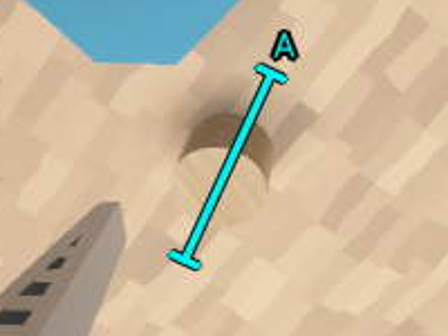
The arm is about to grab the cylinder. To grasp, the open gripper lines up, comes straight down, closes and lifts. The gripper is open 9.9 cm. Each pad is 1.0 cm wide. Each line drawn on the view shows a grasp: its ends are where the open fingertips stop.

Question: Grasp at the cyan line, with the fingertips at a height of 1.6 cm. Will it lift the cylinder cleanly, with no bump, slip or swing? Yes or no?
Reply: Yes
